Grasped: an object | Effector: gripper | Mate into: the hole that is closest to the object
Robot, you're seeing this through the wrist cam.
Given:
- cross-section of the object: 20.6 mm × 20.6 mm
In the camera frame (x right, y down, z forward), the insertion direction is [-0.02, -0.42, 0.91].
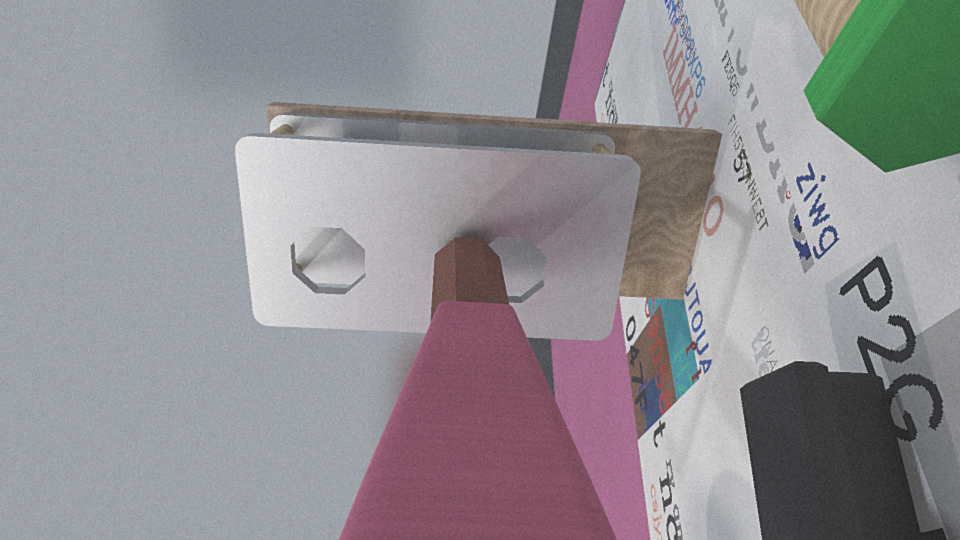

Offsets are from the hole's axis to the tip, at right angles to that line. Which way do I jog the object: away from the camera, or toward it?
away
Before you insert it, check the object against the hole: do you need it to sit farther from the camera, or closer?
Farther
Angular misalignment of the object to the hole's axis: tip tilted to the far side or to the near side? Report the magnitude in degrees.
0.8 degrees to the far side
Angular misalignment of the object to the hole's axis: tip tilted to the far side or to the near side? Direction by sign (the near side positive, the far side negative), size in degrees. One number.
-0.8
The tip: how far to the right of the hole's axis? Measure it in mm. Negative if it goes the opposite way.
-14
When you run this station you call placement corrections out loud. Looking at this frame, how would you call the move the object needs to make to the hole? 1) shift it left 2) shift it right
2
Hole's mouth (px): (510, 270)
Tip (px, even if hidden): (466, 266)
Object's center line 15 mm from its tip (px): (467, 287)
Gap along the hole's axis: 2 mm
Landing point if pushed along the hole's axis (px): (466, 264)
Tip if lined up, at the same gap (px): (510, 273)
